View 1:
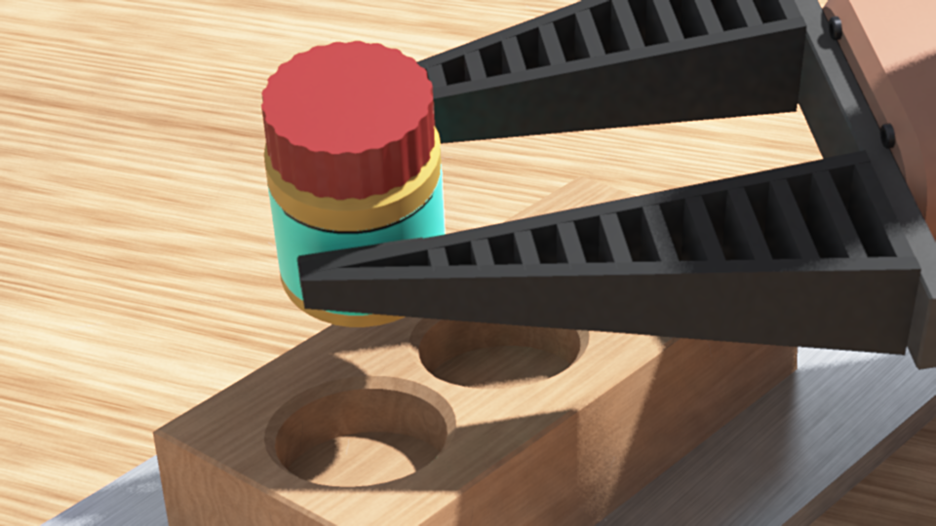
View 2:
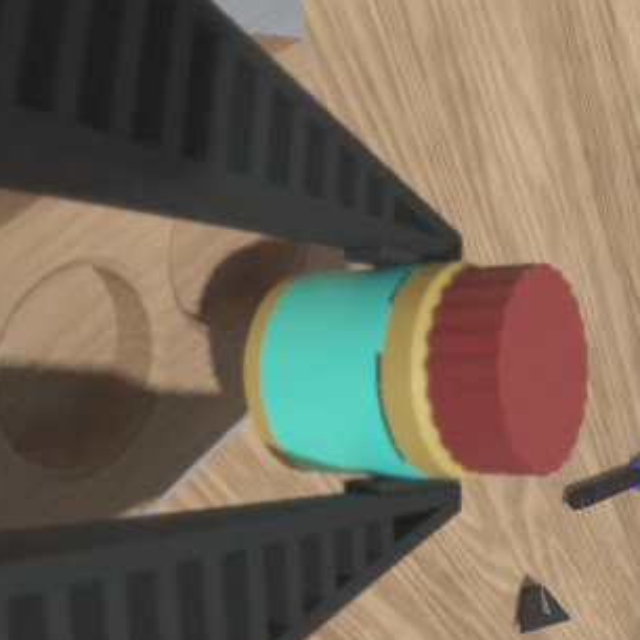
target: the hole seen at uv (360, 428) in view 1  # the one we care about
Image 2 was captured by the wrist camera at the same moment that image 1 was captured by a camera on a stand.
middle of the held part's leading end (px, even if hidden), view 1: [363, 272]
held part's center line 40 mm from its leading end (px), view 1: [350, 130]
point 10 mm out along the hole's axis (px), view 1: [355, 388]
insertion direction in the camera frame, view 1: [0.06, 0.86, 0.50]
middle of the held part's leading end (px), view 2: [300, 372]
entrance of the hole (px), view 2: [245, 241]
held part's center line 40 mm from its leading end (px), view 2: [496, 370]
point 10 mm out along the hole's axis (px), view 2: [281, 251]
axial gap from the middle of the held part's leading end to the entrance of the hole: 25.8 mm
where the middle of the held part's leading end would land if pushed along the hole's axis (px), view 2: [204, 337]
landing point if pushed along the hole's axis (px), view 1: [374, 375]
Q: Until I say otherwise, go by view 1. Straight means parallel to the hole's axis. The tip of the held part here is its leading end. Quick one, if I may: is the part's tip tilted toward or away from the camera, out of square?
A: Away
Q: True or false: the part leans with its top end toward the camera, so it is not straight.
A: True
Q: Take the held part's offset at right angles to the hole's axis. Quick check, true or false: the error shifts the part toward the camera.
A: False
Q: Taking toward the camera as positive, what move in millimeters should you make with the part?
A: 19.6 mm
